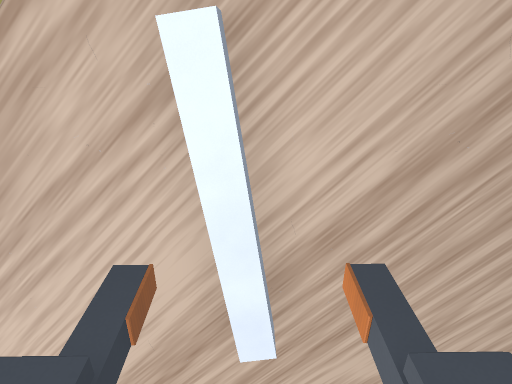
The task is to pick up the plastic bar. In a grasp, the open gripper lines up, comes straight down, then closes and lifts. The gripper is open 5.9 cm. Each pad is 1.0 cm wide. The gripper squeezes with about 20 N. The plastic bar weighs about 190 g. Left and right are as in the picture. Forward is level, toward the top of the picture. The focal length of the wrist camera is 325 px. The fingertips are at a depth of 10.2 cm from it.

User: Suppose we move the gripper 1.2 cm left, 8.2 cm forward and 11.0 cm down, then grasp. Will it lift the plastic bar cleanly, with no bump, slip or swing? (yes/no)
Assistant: no
